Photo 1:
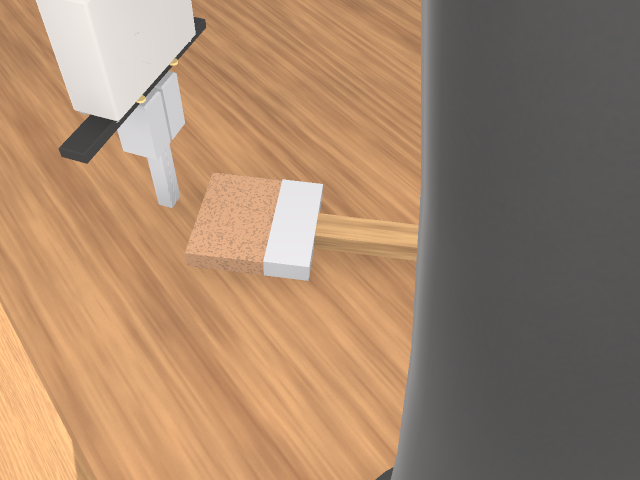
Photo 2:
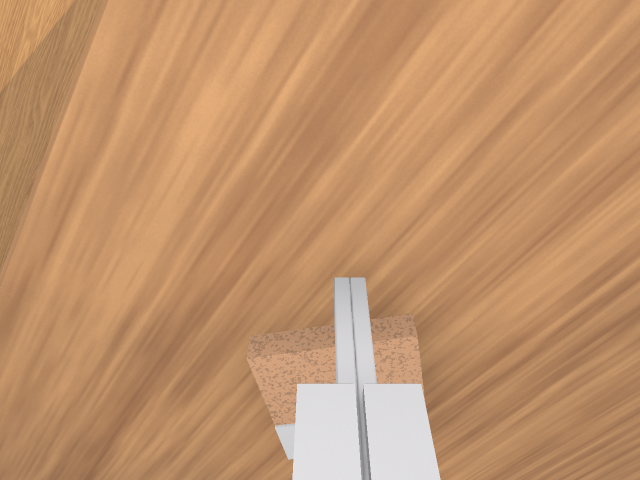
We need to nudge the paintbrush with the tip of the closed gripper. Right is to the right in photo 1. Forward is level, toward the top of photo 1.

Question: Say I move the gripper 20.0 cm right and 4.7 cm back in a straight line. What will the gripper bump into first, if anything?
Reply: The paintbrush
